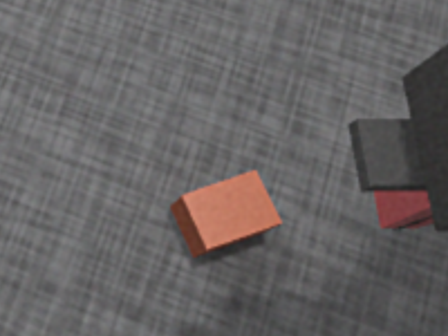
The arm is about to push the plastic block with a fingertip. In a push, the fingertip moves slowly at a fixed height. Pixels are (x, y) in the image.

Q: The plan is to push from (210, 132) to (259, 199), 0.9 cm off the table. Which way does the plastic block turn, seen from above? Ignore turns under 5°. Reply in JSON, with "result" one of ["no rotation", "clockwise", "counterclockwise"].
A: {"result": "clockwise"}

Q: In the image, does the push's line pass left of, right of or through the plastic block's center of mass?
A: Right of it

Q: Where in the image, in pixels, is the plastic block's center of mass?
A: (224, 214)
